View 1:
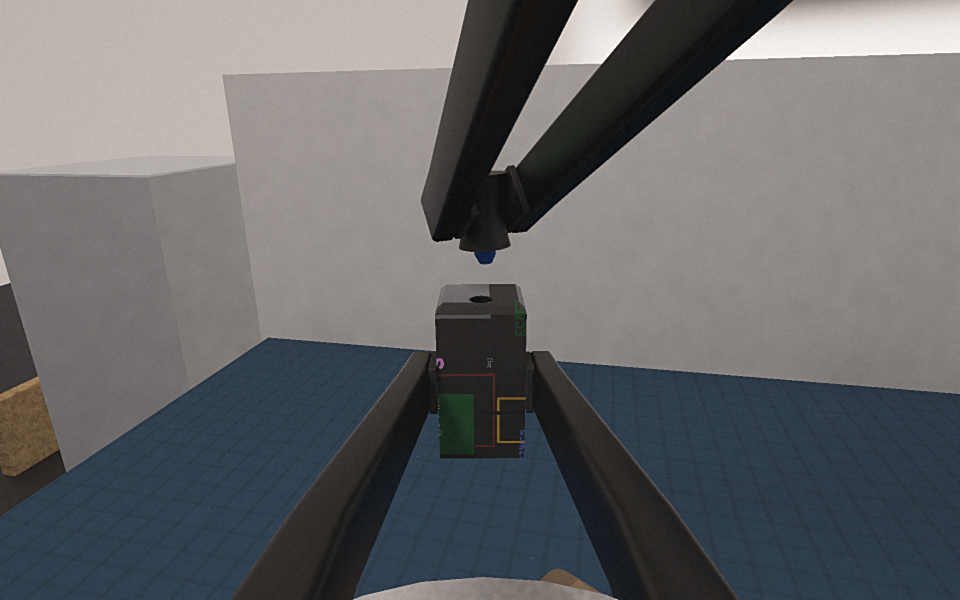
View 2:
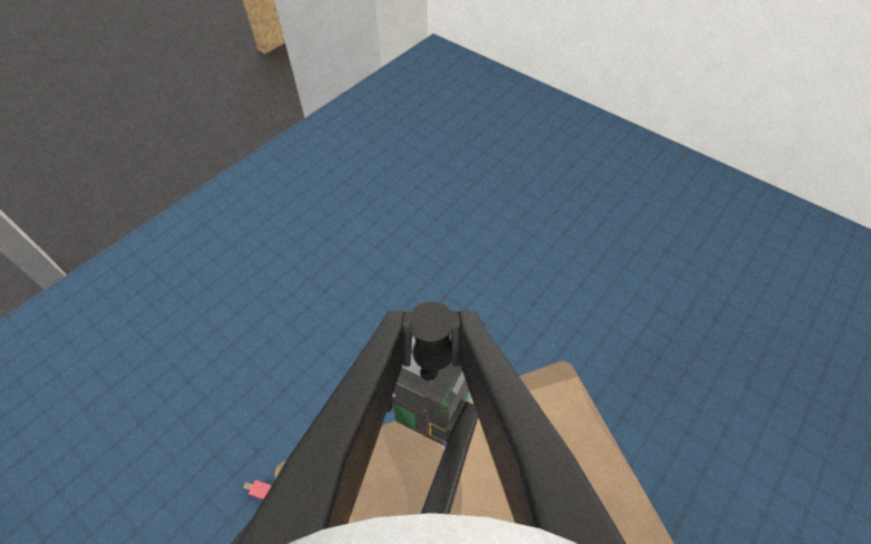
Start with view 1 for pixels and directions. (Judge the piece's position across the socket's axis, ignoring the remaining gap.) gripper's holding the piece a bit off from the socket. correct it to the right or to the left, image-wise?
to the left

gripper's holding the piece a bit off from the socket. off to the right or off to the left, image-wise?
to the right

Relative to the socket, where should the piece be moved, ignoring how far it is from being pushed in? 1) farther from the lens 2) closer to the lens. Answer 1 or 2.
2

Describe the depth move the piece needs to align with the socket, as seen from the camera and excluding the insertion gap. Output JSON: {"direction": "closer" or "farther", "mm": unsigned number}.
{"direction": "closer", "mm": 1.4}

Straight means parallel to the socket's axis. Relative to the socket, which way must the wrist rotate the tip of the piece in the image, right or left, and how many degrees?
Left, 3 degrees

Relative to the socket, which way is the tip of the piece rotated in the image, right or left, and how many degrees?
Right, 3 degrees
